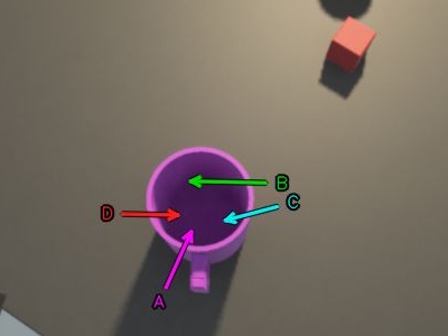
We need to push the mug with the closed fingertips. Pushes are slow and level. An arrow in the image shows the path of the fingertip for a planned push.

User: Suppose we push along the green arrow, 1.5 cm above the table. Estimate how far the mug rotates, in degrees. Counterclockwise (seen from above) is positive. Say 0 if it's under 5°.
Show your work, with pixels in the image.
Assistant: The push goes from (265, 182) to (190, 181).
In the image, it goes mostly left.
The center of mass is at (203, 219). Projected to the push's height, it's at (204, 224).
The push's line passes above the center of mass.
Pushing left, above the center of mass, turns it counterclockwise.
Answer: 43
